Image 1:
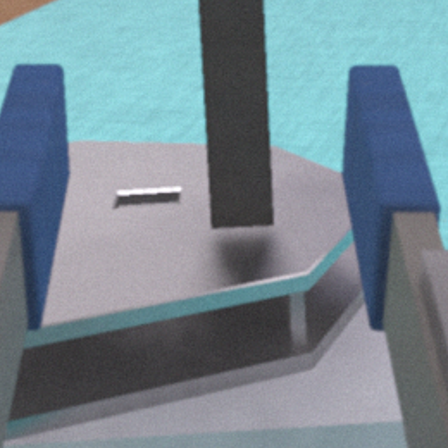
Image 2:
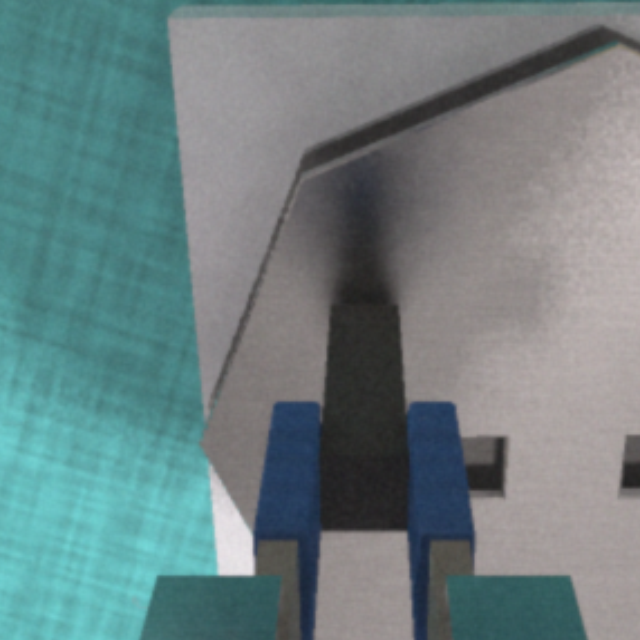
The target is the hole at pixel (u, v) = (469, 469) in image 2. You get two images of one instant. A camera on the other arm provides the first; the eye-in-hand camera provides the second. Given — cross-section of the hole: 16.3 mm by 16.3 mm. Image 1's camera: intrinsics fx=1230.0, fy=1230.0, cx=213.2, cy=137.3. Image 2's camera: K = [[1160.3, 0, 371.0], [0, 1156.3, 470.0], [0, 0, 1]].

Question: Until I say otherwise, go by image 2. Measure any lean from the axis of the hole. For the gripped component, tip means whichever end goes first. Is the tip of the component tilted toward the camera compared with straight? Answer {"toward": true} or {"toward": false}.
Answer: {"toward": false}

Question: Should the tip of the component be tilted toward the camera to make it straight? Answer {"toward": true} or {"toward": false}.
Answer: {"toward": true}

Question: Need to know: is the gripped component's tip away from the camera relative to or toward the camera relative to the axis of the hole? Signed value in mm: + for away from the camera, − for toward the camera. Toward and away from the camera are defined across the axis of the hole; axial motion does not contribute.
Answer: -37.4

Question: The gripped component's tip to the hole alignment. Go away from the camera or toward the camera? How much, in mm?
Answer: 37.4 mm away
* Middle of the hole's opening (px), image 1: (147, 198)
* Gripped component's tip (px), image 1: (241, 217)
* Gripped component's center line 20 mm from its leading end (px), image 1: (237, 134)
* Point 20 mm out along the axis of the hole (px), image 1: (141, 123)
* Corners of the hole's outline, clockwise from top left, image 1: (118, 192), (179, 188), (178, 204), (113, 208)
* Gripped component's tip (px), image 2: (364, 336)
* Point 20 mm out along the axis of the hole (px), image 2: (477, 517)
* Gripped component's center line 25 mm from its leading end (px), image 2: (364, 387)
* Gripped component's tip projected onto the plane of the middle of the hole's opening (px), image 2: (364, 330)
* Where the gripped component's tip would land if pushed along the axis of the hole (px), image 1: (242, 230)

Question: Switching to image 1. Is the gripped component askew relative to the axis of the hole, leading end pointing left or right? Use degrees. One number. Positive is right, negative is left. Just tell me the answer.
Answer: 0
